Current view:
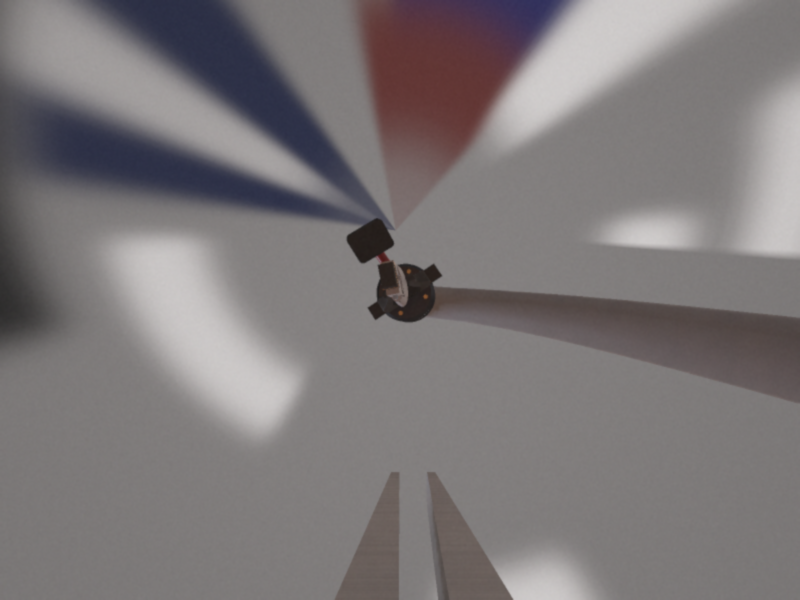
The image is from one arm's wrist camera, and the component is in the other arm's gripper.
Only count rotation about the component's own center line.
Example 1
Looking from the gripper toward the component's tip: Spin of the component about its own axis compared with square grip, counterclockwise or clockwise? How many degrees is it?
counterclockwise, 22 deg
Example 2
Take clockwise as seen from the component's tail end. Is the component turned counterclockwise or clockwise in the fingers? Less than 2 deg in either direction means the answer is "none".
counterclockwise
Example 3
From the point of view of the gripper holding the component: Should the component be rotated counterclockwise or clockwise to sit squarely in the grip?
clockwise
